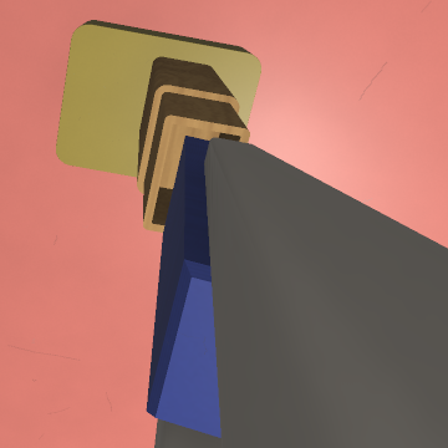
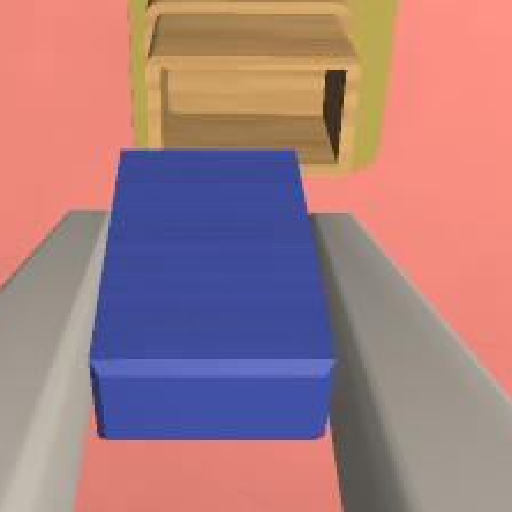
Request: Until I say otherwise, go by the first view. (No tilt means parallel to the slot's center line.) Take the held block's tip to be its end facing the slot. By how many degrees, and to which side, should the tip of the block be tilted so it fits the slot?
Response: 6° to the left
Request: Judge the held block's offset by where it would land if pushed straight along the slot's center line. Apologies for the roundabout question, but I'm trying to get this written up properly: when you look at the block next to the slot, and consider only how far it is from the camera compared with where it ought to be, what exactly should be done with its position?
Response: Move it farther from the camera
